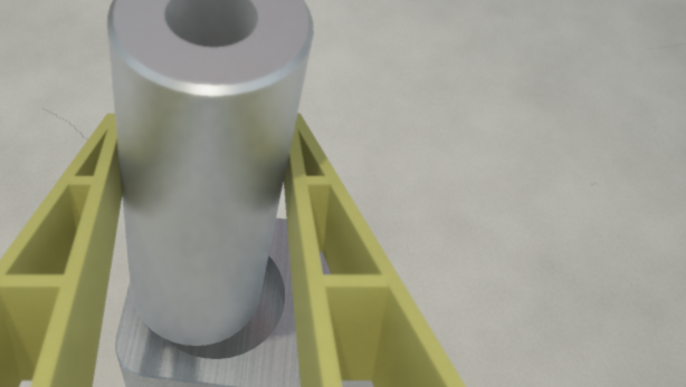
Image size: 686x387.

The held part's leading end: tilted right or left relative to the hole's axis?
left
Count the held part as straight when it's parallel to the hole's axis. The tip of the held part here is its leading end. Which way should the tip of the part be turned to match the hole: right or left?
Right
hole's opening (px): [216, 292]
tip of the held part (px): [196, 283]
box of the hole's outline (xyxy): [148, 233, 284, 359]
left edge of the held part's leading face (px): [130, 285]
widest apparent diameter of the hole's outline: 137 px
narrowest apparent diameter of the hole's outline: 124 px
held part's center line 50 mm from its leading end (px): [201, 186]
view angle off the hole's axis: 27°
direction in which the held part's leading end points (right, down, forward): [-0.06, 0.65, 0.76]
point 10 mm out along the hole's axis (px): [216, 276]
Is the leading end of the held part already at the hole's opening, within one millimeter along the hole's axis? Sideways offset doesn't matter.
no
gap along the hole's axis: 6.1 mm
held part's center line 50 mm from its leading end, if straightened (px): [189, 186]
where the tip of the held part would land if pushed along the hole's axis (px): [196, 292]
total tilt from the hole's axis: 4°
